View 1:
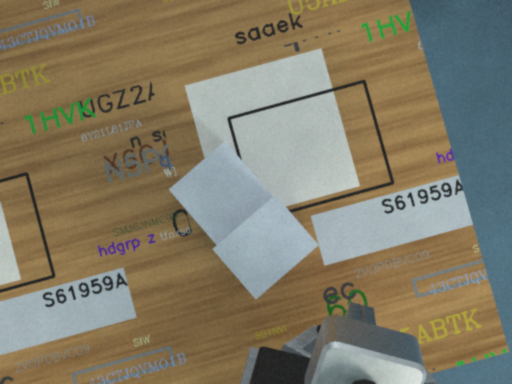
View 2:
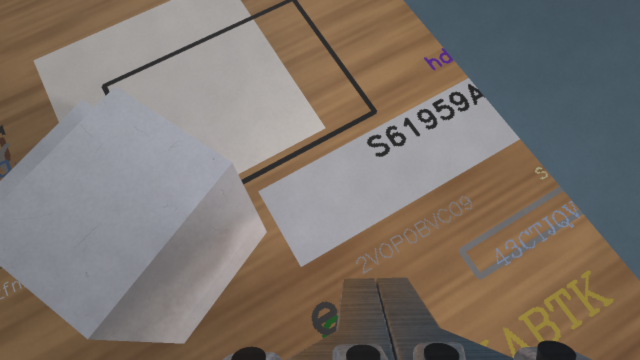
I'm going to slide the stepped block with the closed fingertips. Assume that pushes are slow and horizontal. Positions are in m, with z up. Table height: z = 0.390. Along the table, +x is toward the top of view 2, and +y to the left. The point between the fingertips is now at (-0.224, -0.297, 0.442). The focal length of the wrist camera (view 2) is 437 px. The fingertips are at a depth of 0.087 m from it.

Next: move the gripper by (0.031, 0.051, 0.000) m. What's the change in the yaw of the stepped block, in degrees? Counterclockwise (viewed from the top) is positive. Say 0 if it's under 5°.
20

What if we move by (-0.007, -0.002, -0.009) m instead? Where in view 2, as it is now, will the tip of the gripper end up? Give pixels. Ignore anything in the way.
(381, 348)

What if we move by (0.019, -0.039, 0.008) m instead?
(574, 207)
